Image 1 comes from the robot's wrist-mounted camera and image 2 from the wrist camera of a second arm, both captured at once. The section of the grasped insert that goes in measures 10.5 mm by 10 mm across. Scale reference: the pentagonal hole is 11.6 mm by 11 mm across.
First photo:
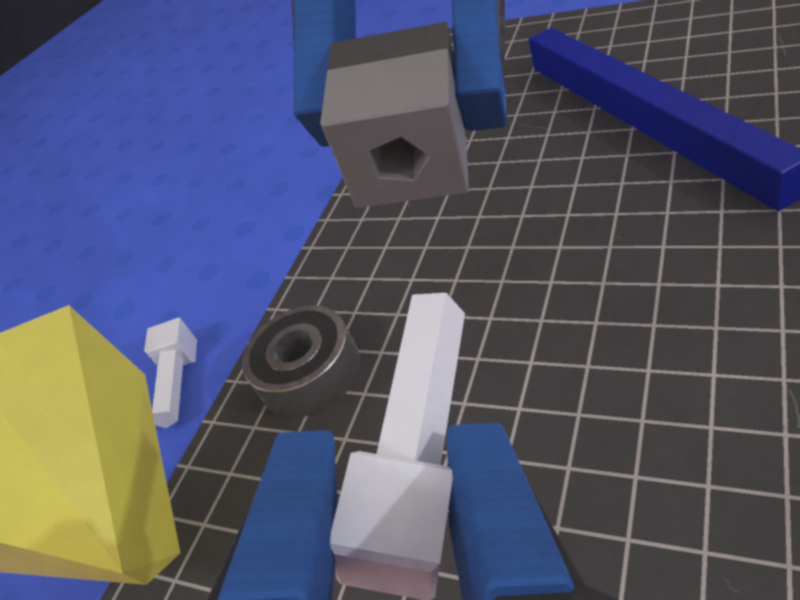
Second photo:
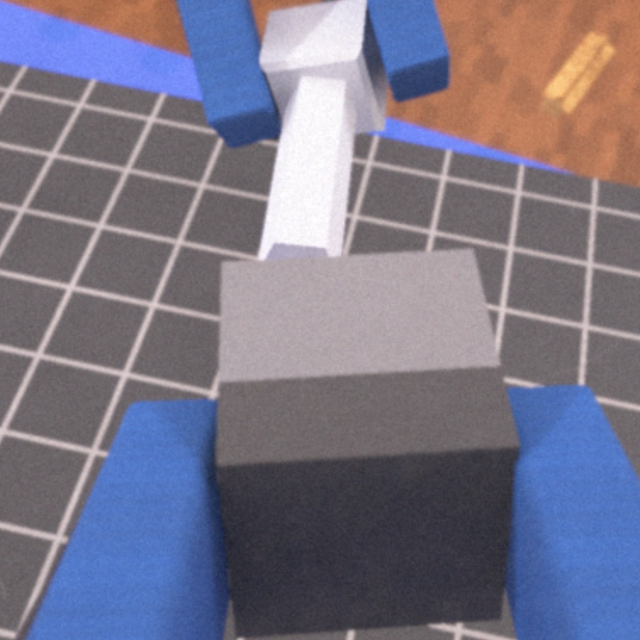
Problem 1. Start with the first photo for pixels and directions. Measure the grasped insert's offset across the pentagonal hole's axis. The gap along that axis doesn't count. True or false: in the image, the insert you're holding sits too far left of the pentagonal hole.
False
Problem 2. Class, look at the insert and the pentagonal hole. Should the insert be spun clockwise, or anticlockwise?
anticlockwise
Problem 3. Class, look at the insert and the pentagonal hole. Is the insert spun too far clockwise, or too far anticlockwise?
clockwise
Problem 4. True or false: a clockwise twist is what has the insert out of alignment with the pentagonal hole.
True
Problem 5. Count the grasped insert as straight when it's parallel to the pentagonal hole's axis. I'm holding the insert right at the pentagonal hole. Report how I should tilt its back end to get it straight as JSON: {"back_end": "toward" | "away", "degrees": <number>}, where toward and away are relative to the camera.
{"back_end": "away", "degrees": 4}
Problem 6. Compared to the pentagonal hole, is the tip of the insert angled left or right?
Right.
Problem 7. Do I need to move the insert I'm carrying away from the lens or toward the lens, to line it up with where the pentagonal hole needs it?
I need to move it toward the lens.
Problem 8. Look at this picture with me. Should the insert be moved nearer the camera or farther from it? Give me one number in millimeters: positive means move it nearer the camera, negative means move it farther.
+11.8 mm
